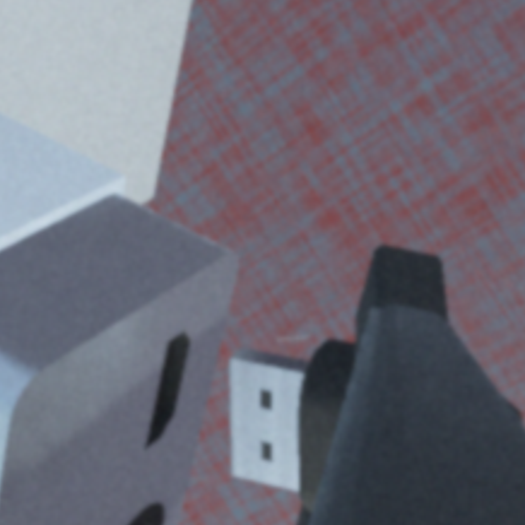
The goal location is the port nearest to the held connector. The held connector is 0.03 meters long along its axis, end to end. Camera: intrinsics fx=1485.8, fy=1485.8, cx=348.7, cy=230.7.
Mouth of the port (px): (169, 387)
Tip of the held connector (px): (238, 407)
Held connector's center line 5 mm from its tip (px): (281, 416)
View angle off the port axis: 67.6°
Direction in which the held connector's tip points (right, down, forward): [-0.92, -0.16, 0.35]
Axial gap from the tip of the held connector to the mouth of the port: 8.5 mm
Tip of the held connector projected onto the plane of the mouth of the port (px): (173, 371)
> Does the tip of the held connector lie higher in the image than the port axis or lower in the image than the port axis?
Higher
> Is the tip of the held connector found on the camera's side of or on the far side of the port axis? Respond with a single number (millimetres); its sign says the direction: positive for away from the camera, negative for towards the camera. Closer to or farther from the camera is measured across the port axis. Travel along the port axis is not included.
-1.3
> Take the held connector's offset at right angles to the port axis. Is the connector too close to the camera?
Yes.
